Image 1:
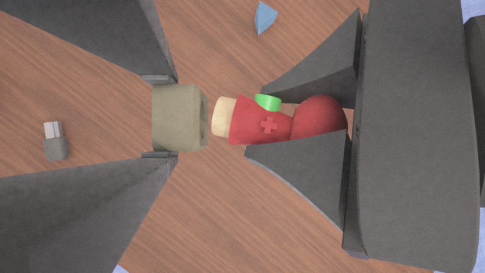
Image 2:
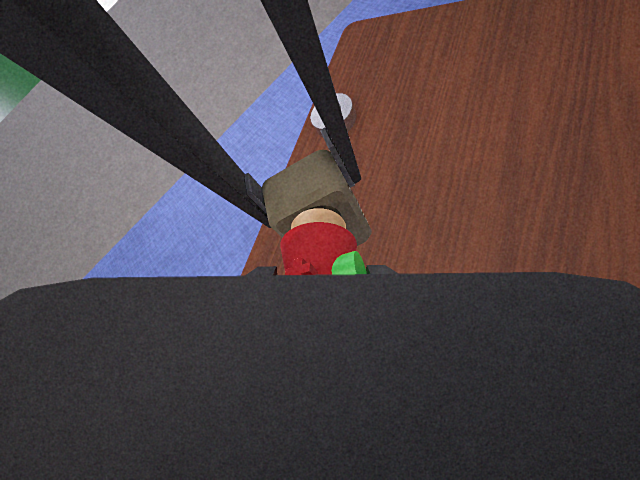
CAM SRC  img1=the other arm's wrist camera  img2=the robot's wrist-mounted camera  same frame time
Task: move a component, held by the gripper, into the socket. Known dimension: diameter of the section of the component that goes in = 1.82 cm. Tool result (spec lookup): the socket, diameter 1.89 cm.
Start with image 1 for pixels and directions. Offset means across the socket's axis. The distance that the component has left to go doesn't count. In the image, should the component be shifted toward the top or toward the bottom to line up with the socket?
Toward the bottom
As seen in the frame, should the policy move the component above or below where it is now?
Below
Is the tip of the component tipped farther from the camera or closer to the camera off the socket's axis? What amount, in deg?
Farther, 7 deg
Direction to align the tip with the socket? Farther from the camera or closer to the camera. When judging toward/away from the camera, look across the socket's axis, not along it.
Farther
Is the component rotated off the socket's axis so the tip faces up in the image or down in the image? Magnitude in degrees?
Up, 12 deg
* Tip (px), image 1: [216, 115]
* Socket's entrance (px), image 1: [202, 120]
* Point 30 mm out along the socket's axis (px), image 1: [263, 120]
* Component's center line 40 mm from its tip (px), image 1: [302, 134]
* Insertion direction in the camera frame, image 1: [-1.00, 0.00, -0.01]
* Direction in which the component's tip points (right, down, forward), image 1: [-0.97, -0.22, 0.10]
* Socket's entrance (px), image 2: [317, 224]
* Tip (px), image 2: [318, 226]
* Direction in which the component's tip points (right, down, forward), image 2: [-0.01, -0.78, 0.63]
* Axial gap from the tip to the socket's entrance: 7.6 mm
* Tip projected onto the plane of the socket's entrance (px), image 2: [313, 211]
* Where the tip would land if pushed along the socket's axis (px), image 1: [200, 115]
